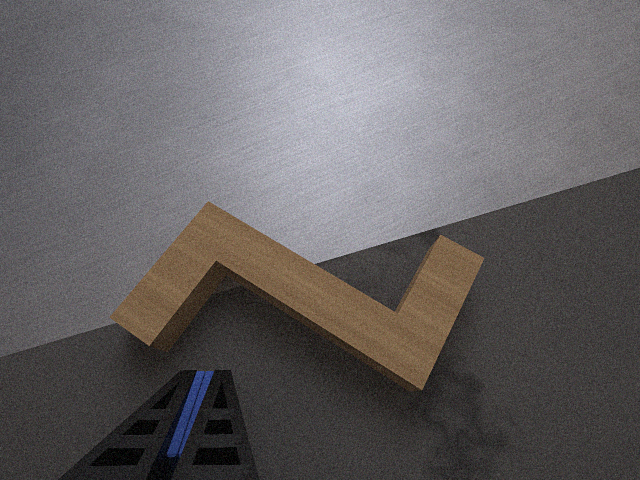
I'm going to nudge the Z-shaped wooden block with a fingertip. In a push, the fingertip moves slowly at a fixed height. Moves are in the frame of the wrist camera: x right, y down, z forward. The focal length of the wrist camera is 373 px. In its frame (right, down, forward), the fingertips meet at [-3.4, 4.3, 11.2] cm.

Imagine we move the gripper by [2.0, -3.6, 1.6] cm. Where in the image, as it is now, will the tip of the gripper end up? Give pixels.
[279, 259]

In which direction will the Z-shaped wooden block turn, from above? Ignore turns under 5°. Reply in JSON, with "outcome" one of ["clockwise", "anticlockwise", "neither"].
{"outcome": "clockwise"}
